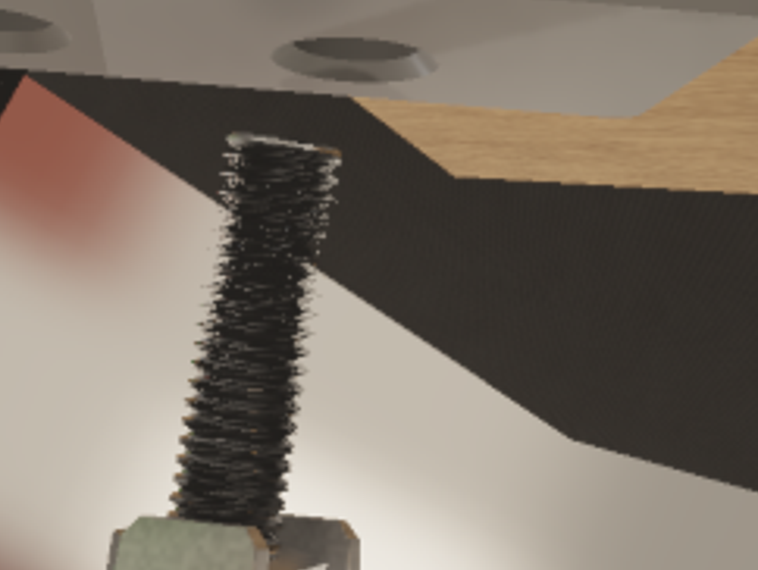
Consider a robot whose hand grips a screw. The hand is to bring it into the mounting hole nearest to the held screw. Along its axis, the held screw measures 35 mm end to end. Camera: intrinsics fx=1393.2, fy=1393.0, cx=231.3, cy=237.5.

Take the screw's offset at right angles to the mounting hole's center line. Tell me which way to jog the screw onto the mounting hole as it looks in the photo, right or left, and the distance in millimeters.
Right, 4.2 millimeters
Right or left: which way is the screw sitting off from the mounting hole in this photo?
left
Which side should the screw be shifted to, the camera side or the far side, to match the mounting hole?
The camera side, 2.1 mm.
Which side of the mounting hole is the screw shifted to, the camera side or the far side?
The far side, 2.1 mm.
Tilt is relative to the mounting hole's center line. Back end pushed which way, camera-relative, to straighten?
Toward the camera.
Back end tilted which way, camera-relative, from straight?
Away from the camera.
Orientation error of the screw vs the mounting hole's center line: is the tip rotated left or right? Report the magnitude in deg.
5° right
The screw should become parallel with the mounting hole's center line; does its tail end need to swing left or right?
Right
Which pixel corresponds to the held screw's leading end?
(284, 143)
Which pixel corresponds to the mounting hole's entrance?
(354, 61)
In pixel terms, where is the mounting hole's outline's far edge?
(352, 77)
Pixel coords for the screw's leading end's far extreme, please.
(286, 148)
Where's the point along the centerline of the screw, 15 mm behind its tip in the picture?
(249, 366)
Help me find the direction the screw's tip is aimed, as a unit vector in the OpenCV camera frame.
[0.16, -0.99, 0.01]
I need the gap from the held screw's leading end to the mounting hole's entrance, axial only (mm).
5.3
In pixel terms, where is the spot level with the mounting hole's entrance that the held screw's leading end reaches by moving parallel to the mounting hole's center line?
(290, 65)
